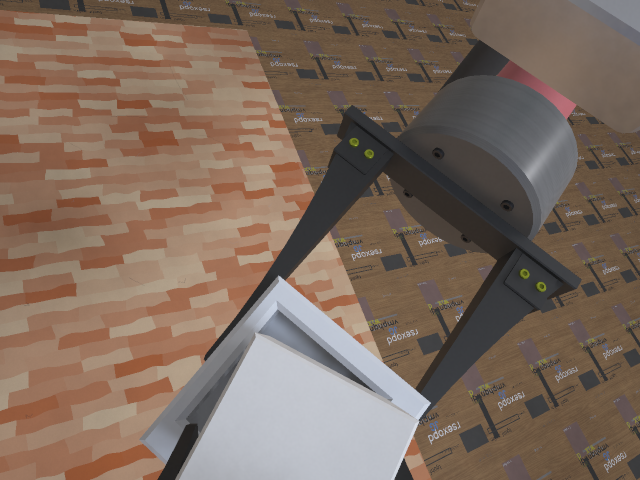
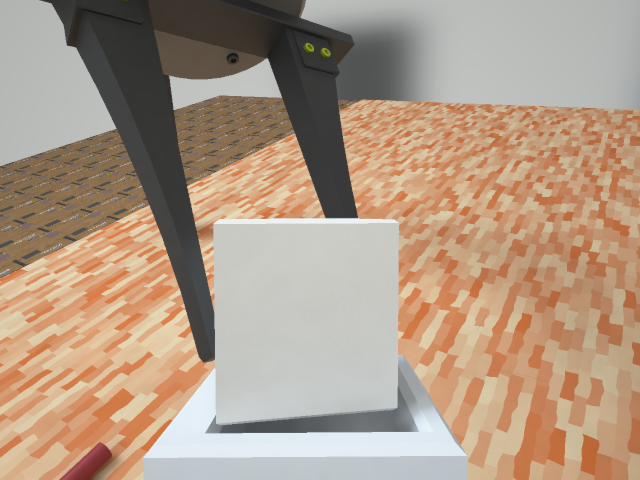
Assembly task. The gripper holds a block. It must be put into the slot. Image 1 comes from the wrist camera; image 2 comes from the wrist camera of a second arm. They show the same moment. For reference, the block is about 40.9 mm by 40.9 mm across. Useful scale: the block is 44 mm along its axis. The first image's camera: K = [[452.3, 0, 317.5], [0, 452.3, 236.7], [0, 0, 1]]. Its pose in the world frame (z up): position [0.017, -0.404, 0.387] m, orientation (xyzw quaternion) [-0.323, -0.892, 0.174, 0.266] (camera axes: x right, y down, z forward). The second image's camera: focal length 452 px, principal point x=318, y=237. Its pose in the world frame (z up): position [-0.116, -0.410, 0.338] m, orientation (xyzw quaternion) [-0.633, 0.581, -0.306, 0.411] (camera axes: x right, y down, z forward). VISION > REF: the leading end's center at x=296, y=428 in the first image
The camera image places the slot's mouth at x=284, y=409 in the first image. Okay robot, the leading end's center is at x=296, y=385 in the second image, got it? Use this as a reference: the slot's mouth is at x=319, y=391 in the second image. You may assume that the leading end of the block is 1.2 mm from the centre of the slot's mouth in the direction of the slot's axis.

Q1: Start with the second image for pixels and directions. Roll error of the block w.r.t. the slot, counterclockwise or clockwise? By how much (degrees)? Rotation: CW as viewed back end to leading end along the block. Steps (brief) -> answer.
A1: Across its leading end, its midline runs from x=221, y=390 to x=367, y=379
Matched to the slot, that would run from x=223, y=384 to x=370, y=385
So it's rolled about 12° counterclockwise
=> counterclockwise, 12°
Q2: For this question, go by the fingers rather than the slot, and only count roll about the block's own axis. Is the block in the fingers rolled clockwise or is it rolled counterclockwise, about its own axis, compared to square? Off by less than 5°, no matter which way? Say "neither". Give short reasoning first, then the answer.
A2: Across its leading end, its midline runs from x=221, y=390 to x=367, y=379
Square in the fingers, that would run from x=230, y=404 to x=350, y=369
So it's rolled about 28° clockwise
=> clockwise
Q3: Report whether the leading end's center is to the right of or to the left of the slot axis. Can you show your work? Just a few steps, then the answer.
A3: Leading end at x=296, y=385, slot at x=319, y=391
Gap along the axis ≈ 1.2 mm
Pushed straight in, it lands at x=296, y=389
Its miss has a component of 23.1 px left
Scale that way ≈ 3.79 px/mm
Offset = 23.1 / 3.79 = 6.1 mm
=> left
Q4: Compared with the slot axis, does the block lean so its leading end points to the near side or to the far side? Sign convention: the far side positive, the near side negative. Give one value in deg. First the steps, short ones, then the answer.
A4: If it were straight, the block would be seen about 71° from end-on
It's seen about 69° from end-on
Its back end leans 71 - 69 = 2° to the near side, so its leading end points to the far side
=> 2
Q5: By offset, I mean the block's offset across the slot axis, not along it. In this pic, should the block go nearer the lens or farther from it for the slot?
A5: Nearer
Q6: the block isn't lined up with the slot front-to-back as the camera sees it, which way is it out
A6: back, away from the camera
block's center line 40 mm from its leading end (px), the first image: x=292, y=461
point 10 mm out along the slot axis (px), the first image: x=282, y=416
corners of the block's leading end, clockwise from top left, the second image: x=222, y=366, x=348, y=357, x=393, y=409, x=219, y=425
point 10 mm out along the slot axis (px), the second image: x=319, y=353
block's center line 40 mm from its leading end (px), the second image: x=296, y=234
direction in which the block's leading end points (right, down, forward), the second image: [0.00, 1.00, 0.05]
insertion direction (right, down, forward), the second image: [0.02, 1.00, 0.02]
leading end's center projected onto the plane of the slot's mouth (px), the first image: x=296, y=427
